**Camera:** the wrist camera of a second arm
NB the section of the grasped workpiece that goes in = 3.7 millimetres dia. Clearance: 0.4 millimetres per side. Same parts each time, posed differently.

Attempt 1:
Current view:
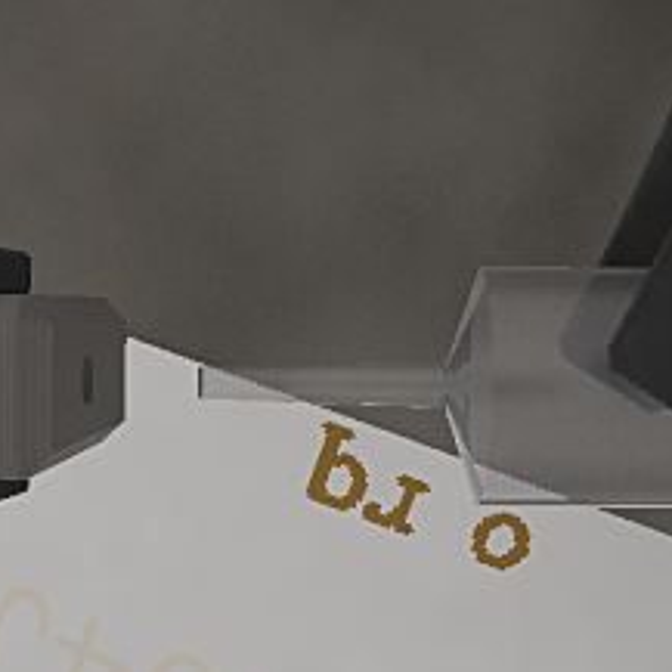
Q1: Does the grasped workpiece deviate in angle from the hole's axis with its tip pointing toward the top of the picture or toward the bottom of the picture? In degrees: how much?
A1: 0°
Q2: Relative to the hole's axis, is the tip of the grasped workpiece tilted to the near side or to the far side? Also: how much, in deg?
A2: 0°
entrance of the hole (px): x=87, y=379

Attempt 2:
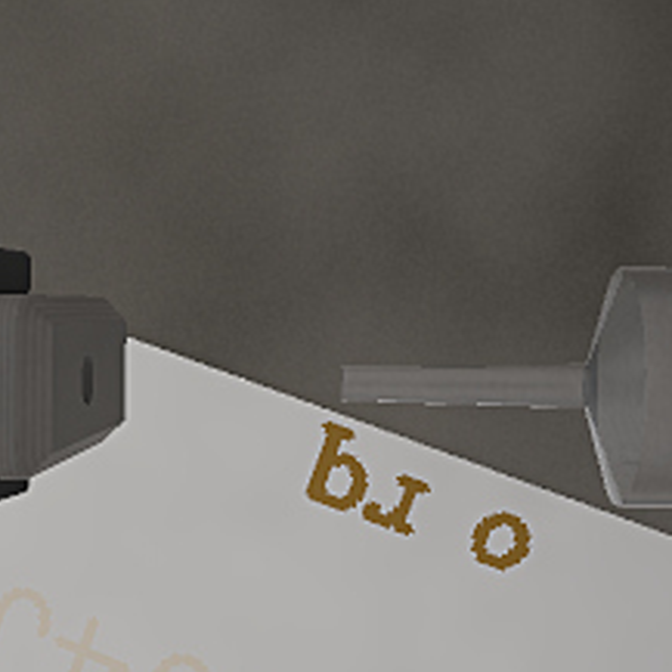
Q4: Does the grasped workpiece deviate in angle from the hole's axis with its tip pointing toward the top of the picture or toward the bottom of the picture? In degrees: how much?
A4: 0°
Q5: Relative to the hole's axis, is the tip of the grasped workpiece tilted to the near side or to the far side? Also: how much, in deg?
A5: 0°
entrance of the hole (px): x=87, y=379

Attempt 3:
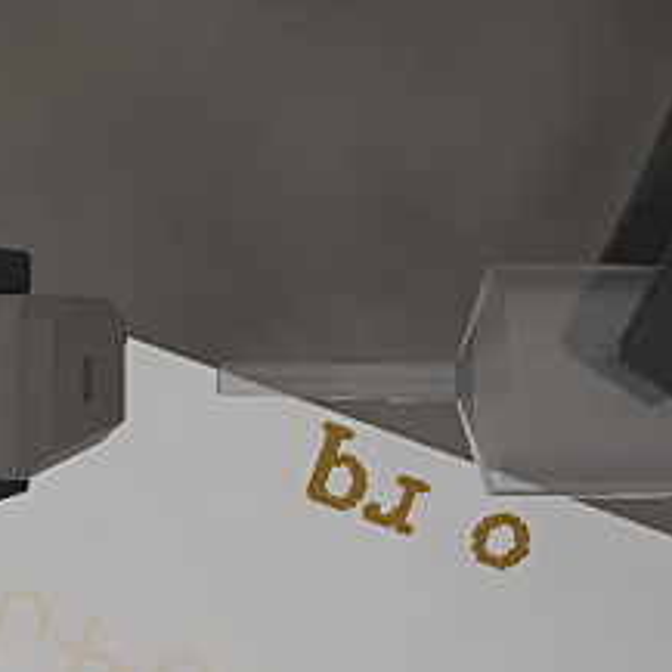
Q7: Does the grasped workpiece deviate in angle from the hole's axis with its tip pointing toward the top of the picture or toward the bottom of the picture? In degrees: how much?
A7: 0°
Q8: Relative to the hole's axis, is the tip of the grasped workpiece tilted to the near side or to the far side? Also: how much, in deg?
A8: near side, 3°
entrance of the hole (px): x=87, y=379

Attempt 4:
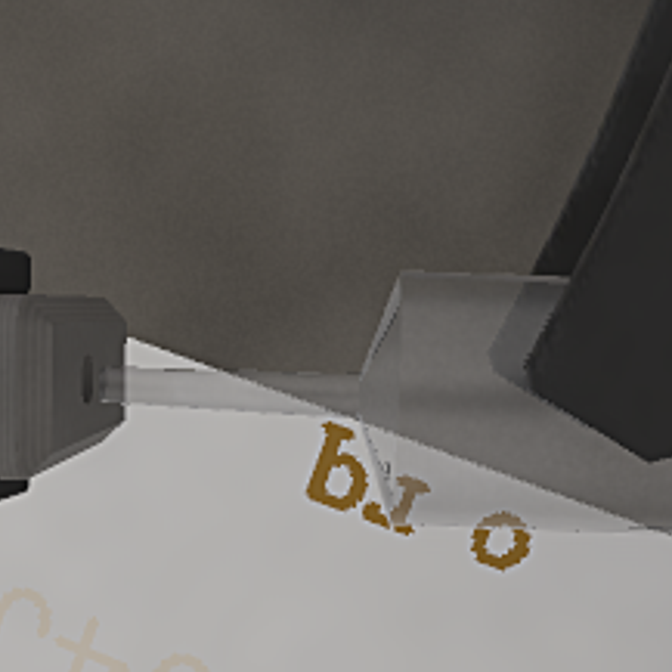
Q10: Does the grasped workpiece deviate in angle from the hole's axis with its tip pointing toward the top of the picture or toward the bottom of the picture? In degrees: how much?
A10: up, 1°
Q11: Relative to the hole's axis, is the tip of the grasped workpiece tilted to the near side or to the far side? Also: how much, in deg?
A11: 0°
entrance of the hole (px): x=87, y=379

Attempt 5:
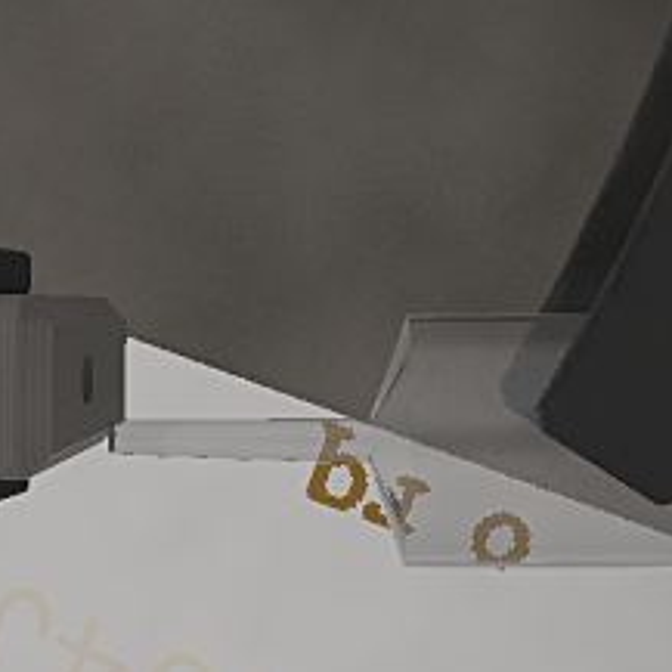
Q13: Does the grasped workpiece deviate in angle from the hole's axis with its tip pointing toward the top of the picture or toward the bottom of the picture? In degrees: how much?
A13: down, 1°
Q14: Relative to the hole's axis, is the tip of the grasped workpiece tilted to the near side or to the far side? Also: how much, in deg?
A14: 0°
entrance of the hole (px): x=87, y=379

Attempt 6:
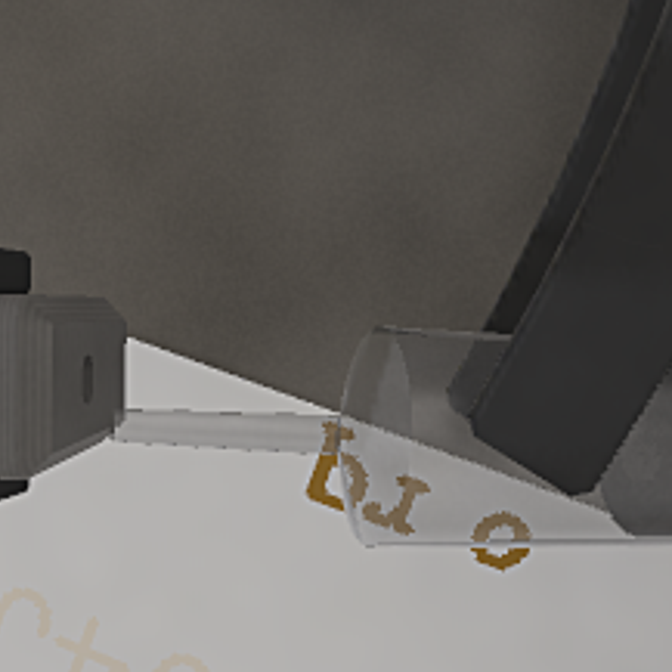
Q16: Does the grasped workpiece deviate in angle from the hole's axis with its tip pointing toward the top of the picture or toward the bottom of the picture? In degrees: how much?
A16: up, 1°
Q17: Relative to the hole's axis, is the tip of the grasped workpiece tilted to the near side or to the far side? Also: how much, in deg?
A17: near side, 19°
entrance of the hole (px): x=87, y=379
